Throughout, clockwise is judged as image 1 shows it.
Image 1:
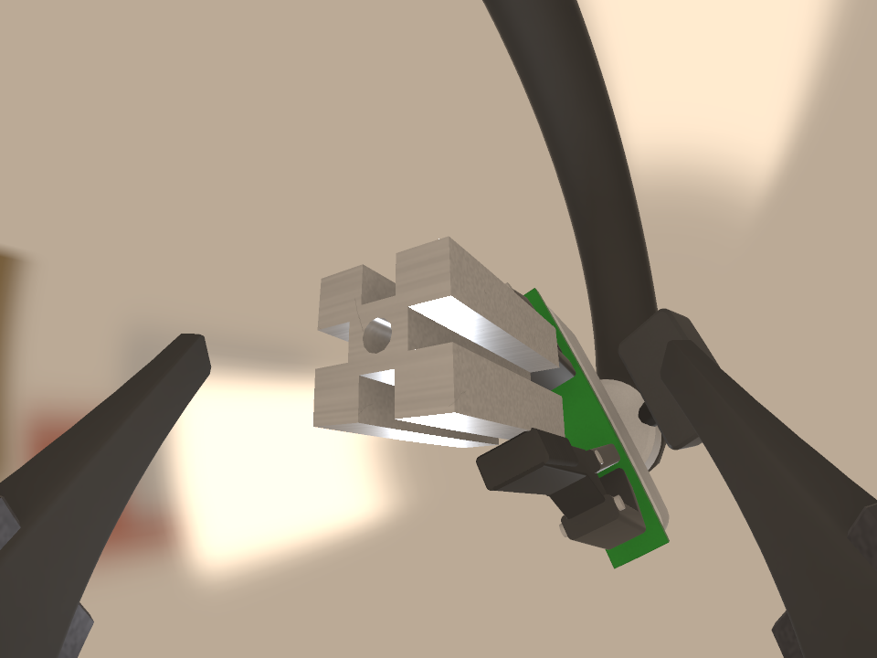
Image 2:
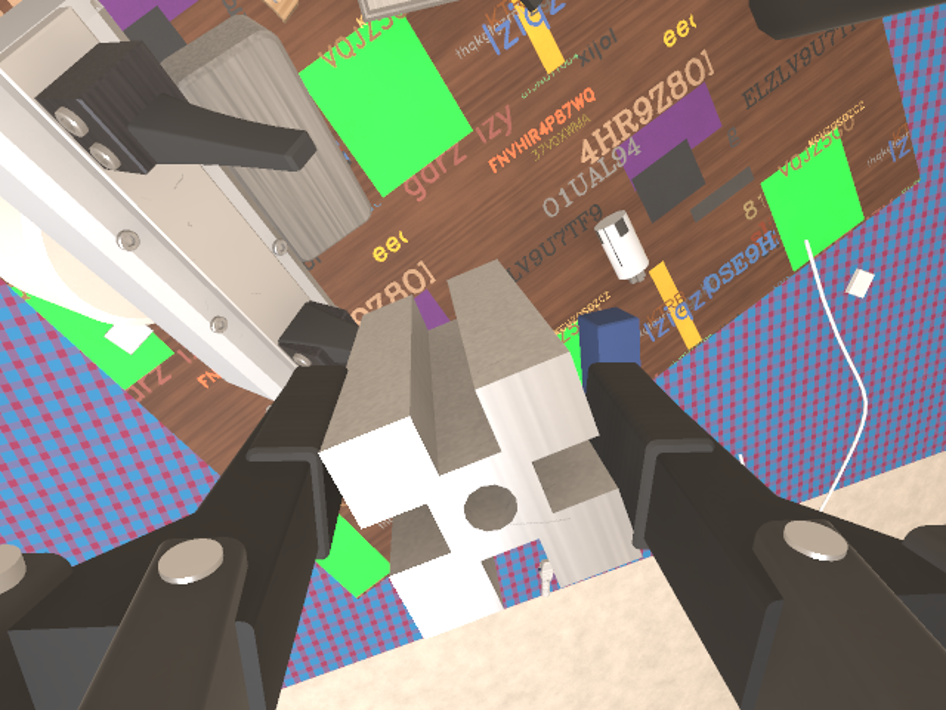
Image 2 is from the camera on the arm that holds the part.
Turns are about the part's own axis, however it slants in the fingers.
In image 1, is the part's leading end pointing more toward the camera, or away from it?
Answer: Toward

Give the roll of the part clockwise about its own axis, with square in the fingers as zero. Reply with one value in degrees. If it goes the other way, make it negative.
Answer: 22.7
